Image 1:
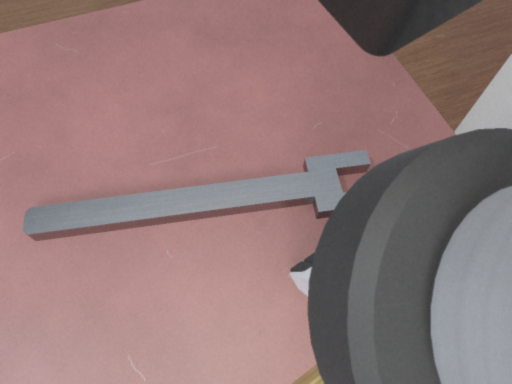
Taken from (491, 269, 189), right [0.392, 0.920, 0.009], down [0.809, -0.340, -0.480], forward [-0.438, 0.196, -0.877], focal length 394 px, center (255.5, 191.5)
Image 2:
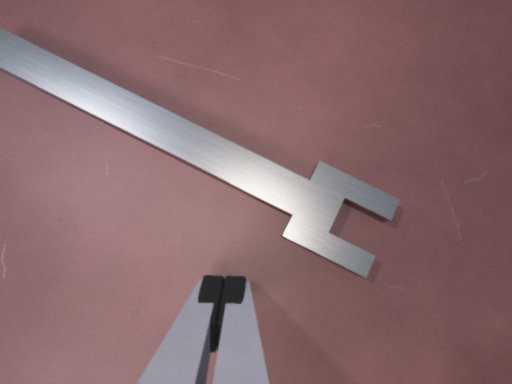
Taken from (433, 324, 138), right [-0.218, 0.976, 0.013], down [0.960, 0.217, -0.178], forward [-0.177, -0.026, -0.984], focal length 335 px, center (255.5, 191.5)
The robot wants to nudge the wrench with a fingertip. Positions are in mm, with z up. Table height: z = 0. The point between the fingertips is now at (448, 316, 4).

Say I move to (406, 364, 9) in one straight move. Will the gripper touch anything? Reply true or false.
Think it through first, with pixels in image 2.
Path of the gripper's tip: (224, 288) to (367, 205)
Height above the table: 4 mm to 9 mm
After 25 mm, a finger hits the wrench at (301, 244).
Answer: true
